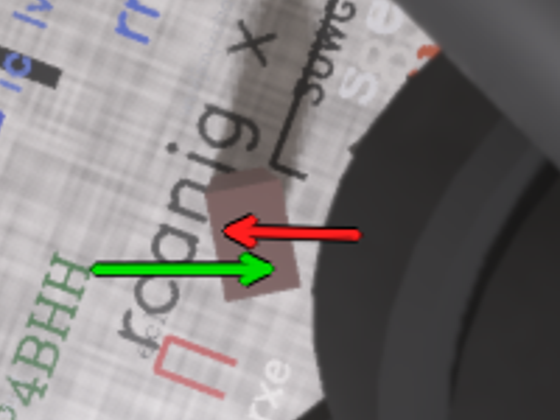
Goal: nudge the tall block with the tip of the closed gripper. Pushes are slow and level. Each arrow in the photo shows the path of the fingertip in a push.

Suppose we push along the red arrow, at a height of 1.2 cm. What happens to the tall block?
It slides, and turns clockwise by about 60° (seen from above).
